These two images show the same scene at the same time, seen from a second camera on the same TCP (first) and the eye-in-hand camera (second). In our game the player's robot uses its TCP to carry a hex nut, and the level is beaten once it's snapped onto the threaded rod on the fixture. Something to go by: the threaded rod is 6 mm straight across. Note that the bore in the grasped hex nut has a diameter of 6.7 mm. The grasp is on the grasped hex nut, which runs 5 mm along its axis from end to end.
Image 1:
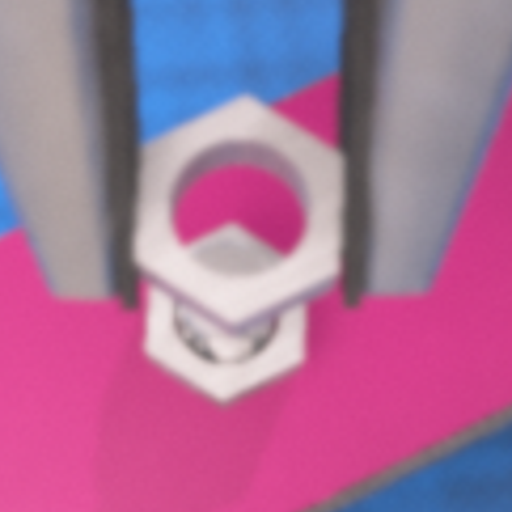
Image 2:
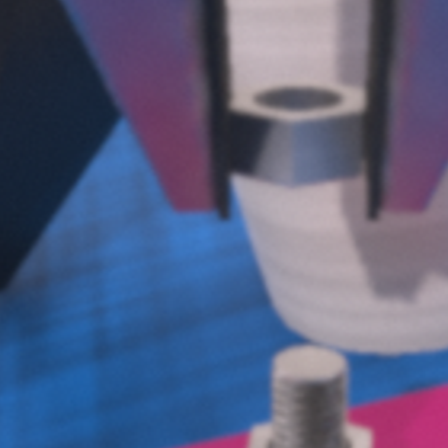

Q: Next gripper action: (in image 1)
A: Move the hex nut 1 mm left. Then slide it straight on.
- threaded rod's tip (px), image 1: (225, 289)
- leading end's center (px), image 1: (240, 230)
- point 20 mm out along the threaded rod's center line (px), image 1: (221, 214)
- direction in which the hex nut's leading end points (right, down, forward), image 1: [0.01, 0.19, 0.98]
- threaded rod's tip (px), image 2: (309, 361)
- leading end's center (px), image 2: (298, 165)
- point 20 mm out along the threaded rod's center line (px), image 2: (310, 114)
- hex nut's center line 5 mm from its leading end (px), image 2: (298, 99)
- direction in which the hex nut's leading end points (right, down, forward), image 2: [0.00, 0.95, 0.32]
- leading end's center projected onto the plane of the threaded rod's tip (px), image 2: (298, 361)
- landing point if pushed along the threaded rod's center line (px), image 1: (240, 288)

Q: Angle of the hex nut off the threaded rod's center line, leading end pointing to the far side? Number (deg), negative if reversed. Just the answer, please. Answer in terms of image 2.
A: 0

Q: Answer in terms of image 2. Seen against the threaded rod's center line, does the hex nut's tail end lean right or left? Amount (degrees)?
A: 0 degrees
